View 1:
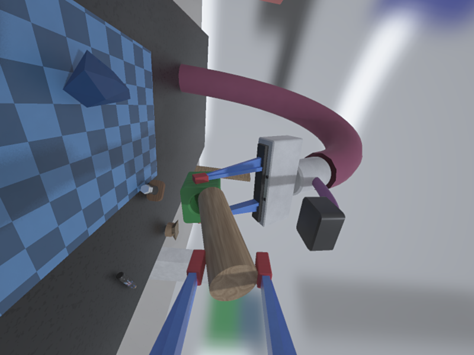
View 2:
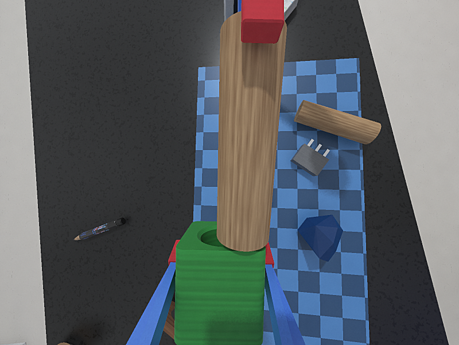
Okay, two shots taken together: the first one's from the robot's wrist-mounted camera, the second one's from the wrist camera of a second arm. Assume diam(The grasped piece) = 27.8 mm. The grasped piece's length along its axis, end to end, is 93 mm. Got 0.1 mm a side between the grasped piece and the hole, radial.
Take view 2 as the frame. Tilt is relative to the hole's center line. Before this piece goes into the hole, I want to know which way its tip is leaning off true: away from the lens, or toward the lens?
Away from the lens
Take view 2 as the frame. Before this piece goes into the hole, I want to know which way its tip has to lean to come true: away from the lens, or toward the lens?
Toward the lens
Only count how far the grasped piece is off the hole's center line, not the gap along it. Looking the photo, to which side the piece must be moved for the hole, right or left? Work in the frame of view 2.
Left
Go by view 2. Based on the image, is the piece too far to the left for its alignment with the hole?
No
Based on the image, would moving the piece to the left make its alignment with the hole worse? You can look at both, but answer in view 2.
No
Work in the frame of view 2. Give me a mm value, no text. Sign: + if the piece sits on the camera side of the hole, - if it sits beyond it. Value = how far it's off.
9.5
